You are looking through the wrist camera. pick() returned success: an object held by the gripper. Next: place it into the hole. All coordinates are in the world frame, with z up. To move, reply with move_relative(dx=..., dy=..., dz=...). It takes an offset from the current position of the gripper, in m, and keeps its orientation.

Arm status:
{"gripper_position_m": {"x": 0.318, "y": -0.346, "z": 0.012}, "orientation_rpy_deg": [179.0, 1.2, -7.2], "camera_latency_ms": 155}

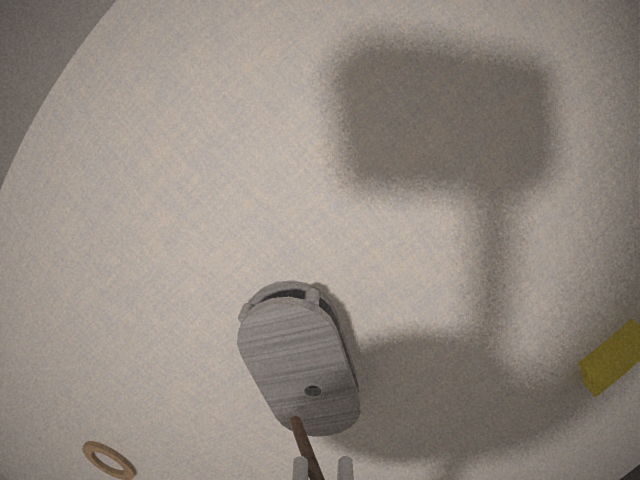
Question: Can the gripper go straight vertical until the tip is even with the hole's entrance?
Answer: move_relative(dx=0.000, dy=0.000, dz=-0.005)
